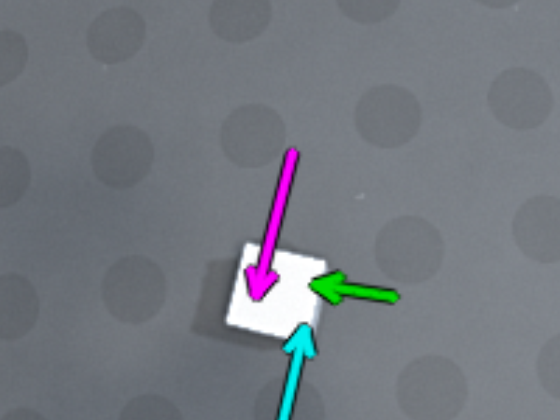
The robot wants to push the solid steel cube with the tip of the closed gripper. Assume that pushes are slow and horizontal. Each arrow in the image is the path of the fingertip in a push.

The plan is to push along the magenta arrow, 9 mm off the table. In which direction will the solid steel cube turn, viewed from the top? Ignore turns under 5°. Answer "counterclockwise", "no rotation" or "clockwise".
counterclockwise

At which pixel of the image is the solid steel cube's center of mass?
[280, 296]

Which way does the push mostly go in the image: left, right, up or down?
down

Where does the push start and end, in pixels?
From [292, 153] to [256, 294]
